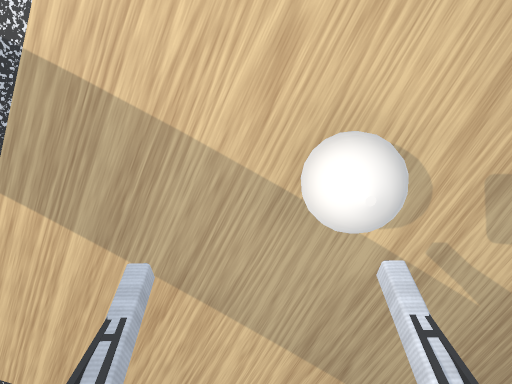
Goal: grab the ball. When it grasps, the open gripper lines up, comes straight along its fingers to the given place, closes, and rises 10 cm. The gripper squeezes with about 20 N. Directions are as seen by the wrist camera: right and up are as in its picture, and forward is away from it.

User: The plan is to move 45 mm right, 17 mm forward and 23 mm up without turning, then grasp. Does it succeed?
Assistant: No.

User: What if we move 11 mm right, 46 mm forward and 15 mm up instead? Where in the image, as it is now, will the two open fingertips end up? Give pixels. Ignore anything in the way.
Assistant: (201, 221) and (363, 220)

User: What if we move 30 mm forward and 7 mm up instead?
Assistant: (173, 239) and (353, 237)
